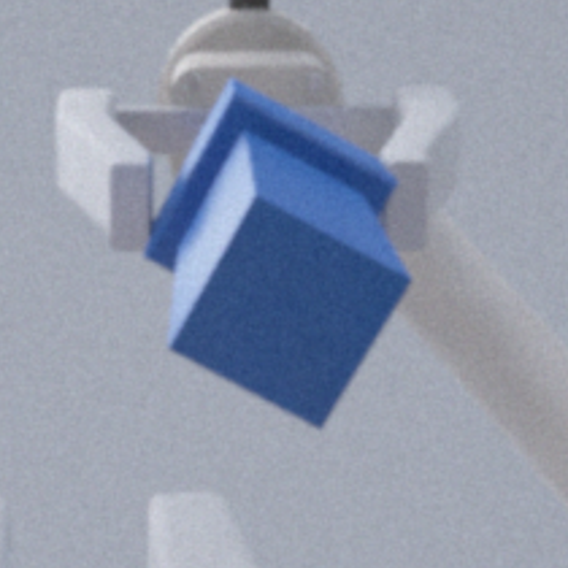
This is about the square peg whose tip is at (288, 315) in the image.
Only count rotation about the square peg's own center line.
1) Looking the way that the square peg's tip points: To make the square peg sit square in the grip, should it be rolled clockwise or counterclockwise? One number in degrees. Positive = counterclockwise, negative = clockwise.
-29
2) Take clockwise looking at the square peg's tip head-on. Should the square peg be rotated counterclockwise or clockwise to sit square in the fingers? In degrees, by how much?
29° counterclockwise
